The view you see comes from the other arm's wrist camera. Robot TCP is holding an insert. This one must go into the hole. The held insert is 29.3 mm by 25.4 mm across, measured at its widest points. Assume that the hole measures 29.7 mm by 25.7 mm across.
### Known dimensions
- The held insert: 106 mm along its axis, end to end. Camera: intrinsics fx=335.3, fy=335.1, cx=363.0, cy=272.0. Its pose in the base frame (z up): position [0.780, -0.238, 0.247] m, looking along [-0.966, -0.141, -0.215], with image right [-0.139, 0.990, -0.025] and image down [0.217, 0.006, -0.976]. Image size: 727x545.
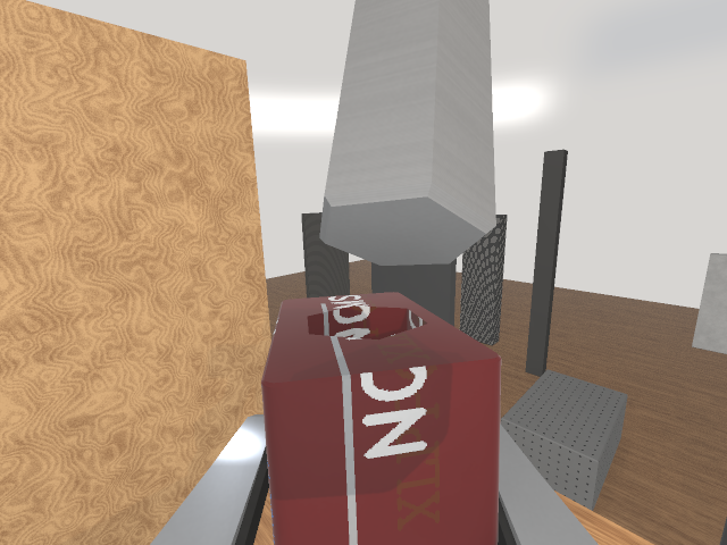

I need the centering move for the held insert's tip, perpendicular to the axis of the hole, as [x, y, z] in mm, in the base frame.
[-20.4, -9.2, -2.0]
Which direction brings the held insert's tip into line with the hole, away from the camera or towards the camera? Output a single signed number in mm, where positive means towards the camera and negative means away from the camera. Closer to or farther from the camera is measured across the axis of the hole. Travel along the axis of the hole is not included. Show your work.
Leading end at (398, 239), hole at (363, 319)
Gap along the axis ≈ 19.1 mm
Pushed straight in, it lands at (401, 352)
Its miss has a component of 32.9 px towards the camera
Scale that way ≈ 1.54 px/mm
Offset = 32.9 / 1.54 = 21.4 mm
Final answer: -21.4
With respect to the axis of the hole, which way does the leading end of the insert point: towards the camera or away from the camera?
Towards
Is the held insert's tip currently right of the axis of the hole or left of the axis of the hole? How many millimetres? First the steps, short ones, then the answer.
Leading end at (398, 239), hole at (363, 319)
Gap along the axis ≈ 19.1 mm
Pushed straight in, it lands at (401, 352)
Its miss has a component of 35.4 px right
Scale that way ≈ 4.99 px/mm
Offset = 35.4 / 4.99 = 7.1 mm
Final answer: Right, 7.1 mm
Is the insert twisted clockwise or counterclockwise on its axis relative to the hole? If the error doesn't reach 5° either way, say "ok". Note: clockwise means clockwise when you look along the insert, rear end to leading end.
ok
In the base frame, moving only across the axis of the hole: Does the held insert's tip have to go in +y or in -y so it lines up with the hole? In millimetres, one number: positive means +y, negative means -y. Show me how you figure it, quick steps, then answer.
Move right ≈ -7.1 mm, along [-0.10, 0.99, 0.01]
Move away from the camera ≈ 21.3 mm, along [-0.99, -0.10, -0.09]
y: -7.1 × 0.99 + 21.3 × -0.1 = -9.2 mm
Final answer: -9.2
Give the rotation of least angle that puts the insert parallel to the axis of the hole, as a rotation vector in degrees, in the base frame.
[4, 27, 1]
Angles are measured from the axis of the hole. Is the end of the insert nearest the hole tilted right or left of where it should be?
left
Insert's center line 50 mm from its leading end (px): (414, 23)
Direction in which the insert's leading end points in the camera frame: [-0.10, 0.94, -0.32]
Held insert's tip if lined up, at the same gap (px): (361, 237)
